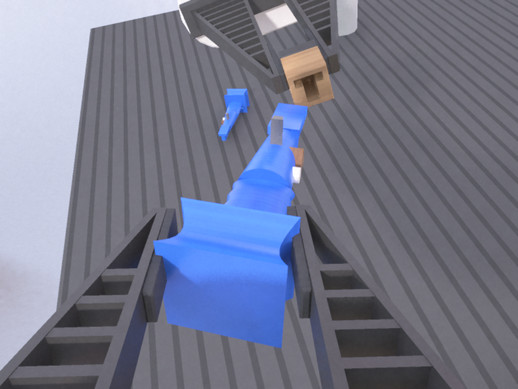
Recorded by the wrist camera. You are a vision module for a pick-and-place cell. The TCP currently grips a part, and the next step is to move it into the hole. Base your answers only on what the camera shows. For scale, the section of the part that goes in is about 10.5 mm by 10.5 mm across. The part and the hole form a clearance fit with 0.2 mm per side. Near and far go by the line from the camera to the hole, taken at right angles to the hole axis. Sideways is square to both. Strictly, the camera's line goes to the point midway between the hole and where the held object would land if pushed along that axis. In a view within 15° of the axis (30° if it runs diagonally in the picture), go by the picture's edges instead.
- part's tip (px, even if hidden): x=292, y=117

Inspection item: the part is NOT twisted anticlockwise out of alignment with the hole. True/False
True

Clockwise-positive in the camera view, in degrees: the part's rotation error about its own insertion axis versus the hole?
19°
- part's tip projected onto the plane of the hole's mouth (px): x=288, y=103

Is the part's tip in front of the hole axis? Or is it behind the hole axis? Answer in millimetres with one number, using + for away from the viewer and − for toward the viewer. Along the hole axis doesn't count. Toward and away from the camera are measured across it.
+2.5

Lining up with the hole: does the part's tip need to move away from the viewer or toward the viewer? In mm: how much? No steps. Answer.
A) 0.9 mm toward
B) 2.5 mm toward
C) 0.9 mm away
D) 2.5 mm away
B

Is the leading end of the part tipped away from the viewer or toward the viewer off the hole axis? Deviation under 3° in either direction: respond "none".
away

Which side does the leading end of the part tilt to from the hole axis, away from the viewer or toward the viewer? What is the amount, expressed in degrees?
away, 11°
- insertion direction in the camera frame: [-0.10, -0.66, 0.75]
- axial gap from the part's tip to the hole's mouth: 10.0 mm
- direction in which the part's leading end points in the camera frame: [0.24, -0.58, 0.78]

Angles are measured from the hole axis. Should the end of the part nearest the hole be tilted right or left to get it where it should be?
left

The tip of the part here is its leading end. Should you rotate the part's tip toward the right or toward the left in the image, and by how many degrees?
Toward the left, 17°
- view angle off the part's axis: 28°
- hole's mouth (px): x=311, y=88
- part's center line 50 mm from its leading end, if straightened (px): x=320, y=210
